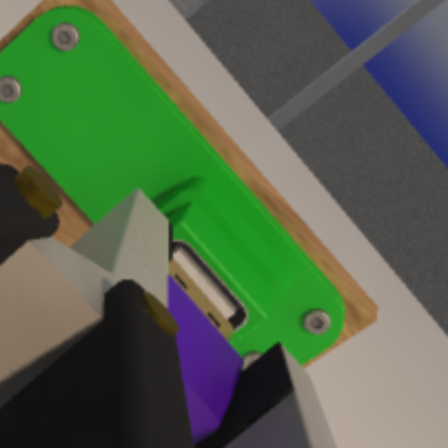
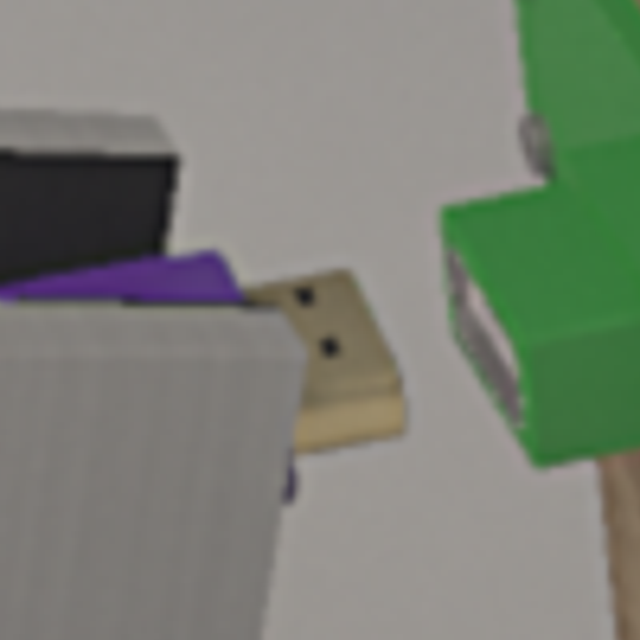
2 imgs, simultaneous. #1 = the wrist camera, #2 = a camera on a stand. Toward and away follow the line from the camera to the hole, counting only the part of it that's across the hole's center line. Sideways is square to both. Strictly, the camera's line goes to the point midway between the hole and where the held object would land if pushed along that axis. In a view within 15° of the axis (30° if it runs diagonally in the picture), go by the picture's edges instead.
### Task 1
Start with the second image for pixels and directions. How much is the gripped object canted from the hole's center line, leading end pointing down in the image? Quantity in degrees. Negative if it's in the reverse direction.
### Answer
1
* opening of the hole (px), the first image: x=201, y=287
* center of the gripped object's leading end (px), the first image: x=188, y=301
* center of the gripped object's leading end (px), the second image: x=378, y=350
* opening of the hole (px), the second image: x=484, y=338
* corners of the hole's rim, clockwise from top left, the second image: x=444, y=239, x=514, y=353, x=524, y=438, x=454, y=323
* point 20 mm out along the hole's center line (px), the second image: x=190, y=399
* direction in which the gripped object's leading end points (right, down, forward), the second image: [0.95, -0.20, 0.23]
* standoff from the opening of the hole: 7 mm
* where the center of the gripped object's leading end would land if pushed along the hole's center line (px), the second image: x=479, y=329
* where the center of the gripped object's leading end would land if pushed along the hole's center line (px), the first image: x=197, y=281
